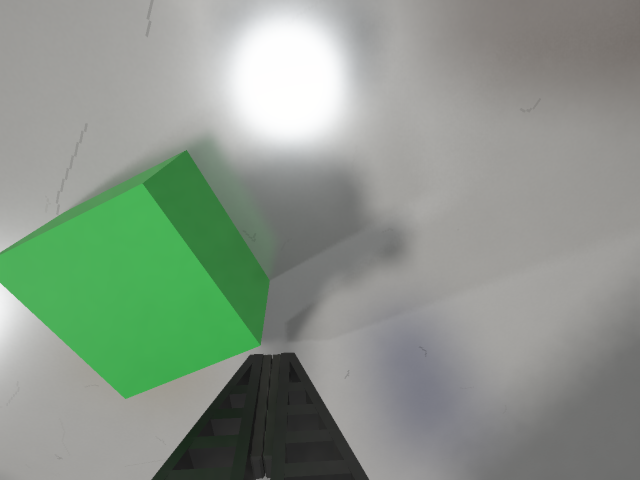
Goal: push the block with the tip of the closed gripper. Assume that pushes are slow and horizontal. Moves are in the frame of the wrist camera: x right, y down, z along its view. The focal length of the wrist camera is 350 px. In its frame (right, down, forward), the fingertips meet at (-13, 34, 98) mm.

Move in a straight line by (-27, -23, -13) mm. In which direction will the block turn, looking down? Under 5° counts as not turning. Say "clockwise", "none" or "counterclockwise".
clockwise

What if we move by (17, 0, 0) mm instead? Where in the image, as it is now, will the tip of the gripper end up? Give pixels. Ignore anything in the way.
(334, 363)
